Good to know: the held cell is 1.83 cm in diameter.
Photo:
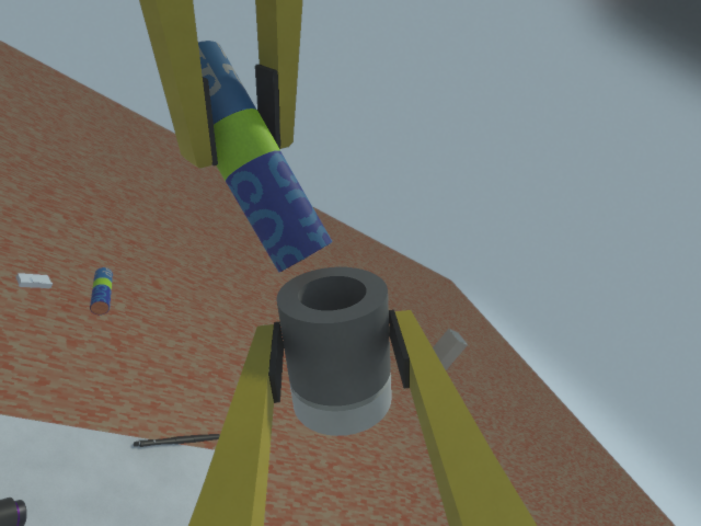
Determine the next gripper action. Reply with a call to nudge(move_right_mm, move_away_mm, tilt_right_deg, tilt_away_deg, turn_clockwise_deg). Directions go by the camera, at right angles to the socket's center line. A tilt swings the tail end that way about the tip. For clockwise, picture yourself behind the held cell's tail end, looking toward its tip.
nudge(6.4, -9.9, 24, -23, 0)

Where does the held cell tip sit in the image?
(306, 257)

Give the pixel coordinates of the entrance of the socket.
(332, 292)

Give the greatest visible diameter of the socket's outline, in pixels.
69

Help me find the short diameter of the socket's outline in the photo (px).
34

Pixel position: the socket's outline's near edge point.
(334, 310)

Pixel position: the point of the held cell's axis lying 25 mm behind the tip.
(263, 183)

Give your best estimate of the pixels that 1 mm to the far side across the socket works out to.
1.7

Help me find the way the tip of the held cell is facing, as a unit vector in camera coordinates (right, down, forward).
[0.49, 0.87, 0.08]

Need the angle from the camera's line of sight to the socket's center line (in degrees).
60

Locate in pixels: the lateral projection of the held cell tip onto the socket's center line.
(330, 270)

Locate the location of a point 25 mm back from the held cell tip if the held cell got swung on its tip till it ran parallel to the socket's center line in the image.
(296, 175)

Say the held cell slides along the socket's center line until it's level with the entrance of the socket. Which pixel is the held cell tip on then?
(308, 278)

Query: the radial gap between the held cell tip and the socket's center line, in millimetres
12
